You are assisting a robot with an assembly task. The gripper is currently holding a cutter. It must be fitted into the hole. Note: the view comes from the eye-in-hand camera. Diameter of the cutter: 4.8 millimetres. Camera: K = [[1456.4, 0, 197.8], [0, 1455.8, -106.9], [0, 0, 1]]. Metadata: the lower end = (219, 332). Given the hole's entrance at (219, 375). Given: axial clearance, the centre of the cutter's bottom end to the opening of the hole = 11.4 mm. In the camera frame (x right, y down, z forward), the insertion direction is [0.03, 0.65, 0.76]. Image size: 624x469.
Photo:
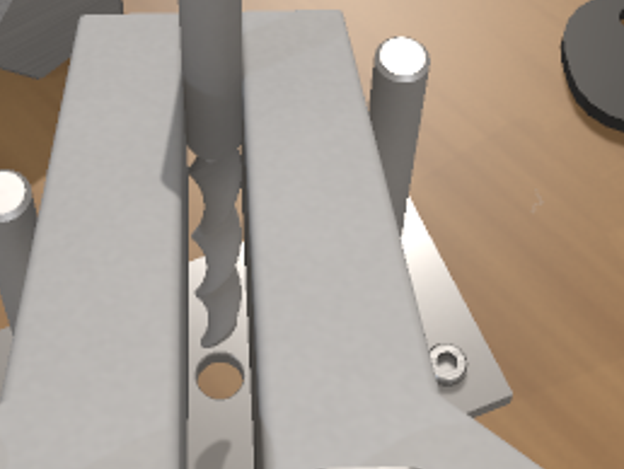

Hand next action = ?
It's lined up and straight, so guide it straight in.
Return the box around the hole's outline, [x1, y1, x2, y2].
[196, 352, 243, 398]
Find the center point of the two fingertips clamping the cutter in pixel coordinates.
(212, 102)
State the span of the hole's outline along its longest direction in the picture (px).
47 px
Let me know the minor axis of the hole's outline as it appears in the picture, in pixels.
45 px
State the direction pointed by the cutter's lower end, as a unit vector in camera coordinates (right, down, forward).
[0.02, 0.65, 0.76]
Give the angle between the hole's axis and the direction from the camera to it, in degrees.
22 deg
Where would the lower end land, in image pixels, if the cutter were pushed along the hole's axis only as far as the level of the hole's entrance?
(220, 375)
